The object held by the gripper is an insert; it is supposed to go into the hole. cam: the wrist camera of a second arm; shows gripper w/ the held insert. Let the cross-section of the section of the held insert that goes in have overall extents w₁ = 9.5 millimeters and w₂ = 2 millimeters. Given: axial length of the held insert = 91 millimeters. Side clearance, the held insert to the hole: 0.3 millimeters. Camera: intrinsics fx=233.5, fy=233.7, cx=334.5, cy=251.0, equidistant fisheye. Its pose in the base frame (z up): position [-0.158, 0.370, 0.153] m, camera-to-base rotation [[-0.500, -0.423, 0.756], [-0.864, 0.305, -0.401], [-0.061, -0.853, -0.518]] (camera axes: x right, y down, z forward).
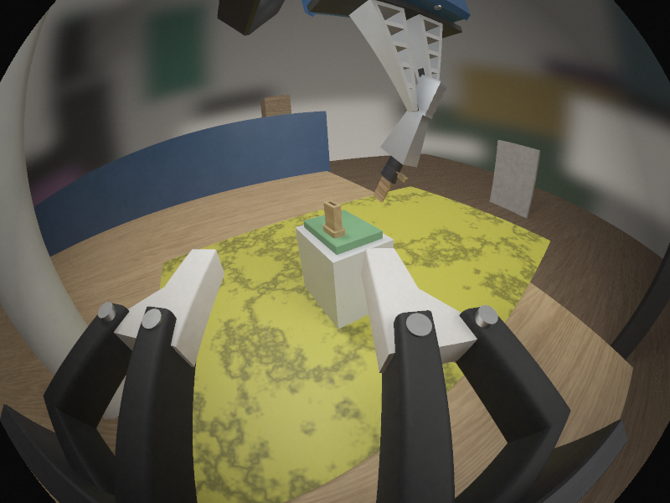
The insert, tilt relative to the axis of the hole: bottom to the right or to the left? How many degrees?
22° left
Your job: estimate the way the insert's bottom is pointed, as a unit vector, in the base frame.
[0.36, 0.20, -0.91]
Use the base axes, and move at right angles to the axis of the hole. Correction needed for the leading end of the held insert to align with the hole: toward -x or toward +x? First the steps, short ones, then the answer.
Move to the right ≈ -32.7 mm, along [-0.56, -0.83, 0.00]
Move away from the viewer ≈ -2.6 mm, along [0.83, -0.56, 0.00]
x: -32.7 × -0.56 + -2.6 × 0.83 = 16.2 mm
=> +x
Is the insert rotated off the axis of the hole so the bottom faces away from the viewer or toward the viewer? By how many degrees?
12° away
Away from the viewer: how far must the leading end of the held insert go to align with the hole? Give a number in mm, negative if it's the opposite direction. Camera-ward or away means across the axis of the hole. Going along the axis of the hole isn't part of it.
-2.6
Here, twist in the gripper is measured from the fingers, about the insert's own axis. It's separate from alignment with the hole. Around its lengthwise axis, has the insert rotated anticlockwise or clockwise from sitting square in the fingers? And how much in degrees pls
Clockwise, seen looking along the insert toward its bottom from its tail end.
Hard to tell from this view: somewhere between 12° clockwise and 24° anticlockwise. I'd look again from closer, or from another side.
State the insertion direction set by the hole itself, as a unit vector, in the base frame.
[0.00, 0.00, -1.00]
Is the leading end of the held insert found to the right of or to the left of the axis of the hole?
right
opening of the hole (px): (332, 203)
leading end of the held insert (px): (378, 198)
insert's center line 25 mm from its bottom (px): (392, 168)
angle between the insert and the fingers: 33°
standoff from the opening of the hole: 2.0 mm
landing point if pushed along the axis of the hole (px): (378, 201)
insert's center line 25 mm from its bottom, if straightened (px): (378, 164)
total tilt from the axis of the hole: 24°
